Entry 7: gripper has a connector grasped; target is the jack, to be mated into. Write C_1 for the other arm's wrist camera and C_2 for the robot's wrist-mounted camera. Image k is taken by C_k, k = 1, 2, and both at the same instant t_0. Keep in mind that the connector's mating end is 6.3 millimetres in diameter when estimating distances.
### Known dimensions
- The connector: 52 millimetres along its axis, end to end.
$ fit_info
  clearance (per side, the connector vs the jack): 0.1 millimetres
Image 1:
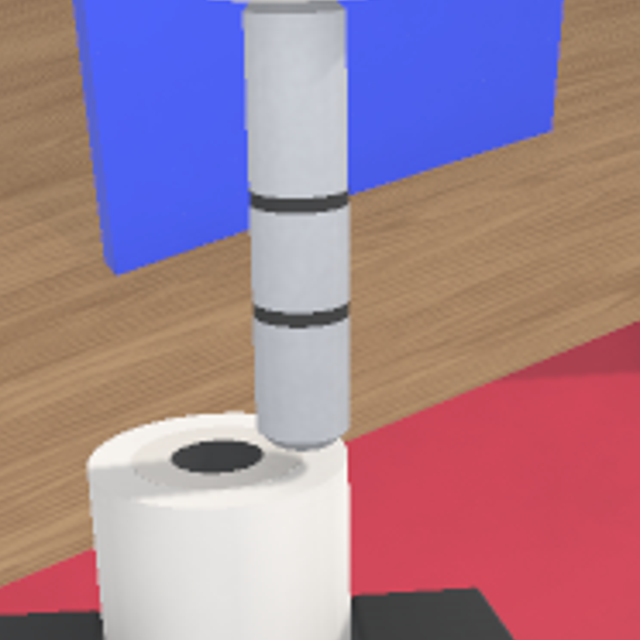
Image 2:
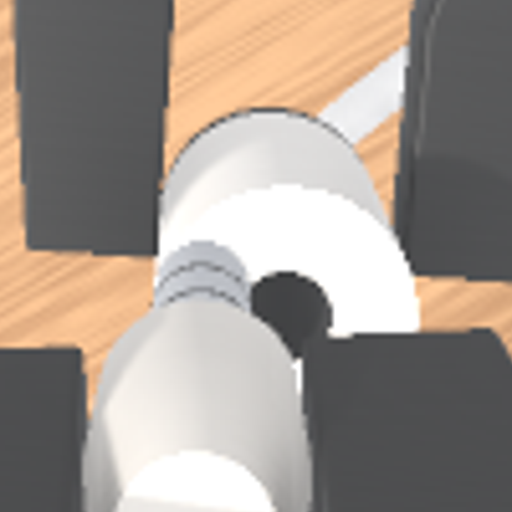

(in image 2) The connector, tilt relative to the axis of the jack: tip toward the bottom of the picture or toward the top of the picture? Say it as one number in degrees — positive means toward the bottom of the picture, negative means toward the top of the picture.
2
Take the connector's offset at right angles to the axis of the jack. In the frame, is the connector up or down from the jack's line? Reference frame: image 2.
It's up from the line in the frame.
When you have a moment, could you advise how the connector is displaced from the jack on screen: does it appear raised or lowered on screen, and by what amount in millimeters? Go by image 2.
Raised, 2.9 mm
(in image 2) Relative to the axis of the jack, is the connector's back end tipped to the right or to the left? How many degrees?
1° left
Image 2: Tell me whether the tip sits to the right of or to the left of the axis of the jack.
left
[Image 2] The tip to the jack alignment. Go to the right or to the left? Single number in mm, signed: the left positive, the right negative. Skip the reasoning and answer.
-5.7
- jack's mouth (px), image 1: (217,456)
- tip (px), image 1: (303,438)
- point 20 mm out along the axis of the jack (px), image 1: (201,175)
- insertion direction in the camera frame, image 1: [0.05, 0.91, 0.41]
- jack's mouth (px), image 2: (285,317)
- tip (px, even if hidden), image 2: (202,283)
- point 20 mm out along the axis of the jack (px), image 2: (299,405)
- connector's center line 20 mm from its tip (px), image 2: (200,354)
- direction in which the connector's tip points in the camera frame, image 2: [0.01, -0.20, 0.98]
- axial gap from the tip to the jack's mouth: 2.0 mm
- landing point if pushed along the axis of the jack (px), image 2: (202,276)
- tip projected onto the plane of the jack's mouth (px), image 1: (303,464)
